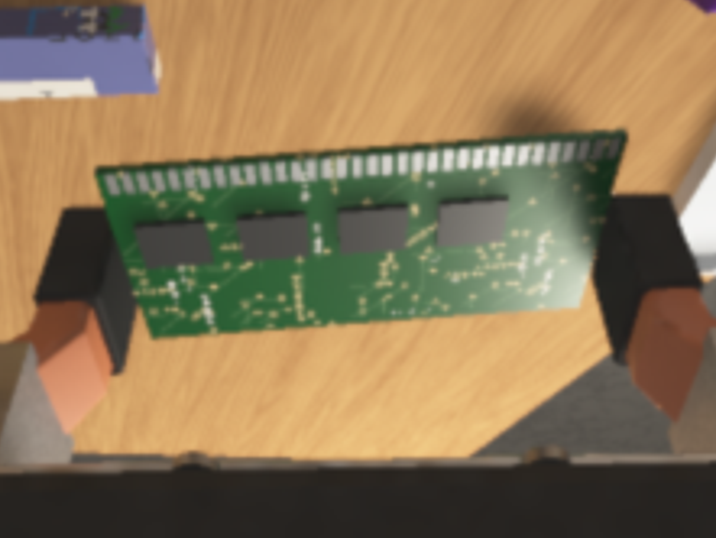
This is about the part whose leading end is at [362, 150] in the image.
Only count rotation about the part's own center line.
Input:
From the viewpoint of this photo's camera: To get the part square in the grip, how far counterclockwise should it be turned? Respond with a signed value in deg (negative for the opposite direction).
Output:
-4
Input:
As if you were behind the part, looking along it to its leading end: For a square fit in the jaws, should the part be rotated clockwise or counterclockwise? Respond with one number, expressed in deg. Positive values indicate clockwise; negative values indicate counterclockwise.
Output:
-4
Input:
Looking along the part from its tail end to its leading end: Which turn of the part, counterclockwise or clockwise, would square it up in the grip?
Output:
counterclockwise
